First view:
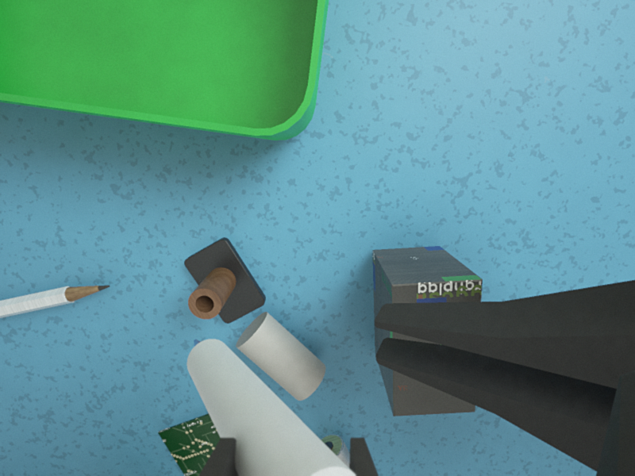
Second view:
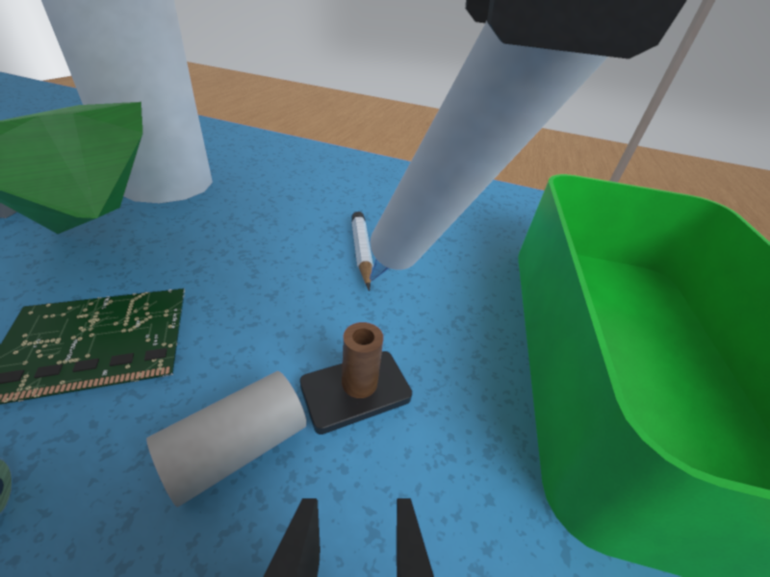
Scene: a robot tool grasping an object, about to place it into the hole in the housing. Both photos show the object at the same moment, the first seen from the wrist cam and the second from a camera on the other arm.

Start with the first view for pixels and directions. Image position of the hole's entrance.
x=204, y=304

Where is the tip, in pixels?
x=195, y=341

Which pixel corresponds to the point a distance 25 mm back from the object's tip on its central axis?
x=208, y=359

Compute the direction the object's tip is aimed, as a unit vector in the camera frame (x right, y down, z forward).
[-0.48, 0.02, 0.88]

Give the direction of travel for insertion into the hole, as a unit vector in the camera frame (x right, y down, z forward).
[0.00, -0.24, 0.97]

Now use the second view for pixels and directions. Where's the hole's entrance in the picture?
x=363, y=336

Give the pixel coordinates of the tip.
x=371, y=278

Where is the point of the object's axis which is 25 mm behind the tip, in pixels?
x=395, y=246

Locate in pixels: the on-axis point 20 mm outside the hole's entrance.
x=366, y=300

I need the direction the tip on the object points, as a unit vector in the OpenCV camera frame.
[-0.27, 0.31, 0.91]

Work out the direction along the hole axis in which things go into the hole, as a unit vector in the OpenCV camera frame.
[-0.09, 0.76, 0.65]

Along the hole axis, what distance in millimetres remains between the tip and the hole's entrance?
37.2 mm

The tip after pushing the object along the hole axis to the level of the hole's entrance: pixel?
x=365, y=353

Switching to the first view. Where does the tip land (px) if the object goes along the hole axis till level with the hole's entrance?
x=221, y=300

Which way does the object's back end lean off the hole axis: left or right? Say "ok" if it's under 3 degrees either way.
Right

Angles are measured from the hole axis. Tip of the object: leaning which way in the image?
Left

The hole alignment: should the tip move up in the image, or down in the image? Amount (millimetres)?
1.7 mm down

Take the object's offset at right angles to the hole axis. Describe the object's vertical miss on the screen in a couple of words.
Too far up

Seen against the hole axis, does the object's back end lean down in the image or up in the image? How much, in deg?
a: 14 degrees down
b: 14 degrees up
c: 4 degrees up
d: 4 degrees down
b

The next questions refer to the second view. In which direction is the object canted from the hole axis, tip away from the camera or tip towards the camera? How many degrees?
30 degrees away

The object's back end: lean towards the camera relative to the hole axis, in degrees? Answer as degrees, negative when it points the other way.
30
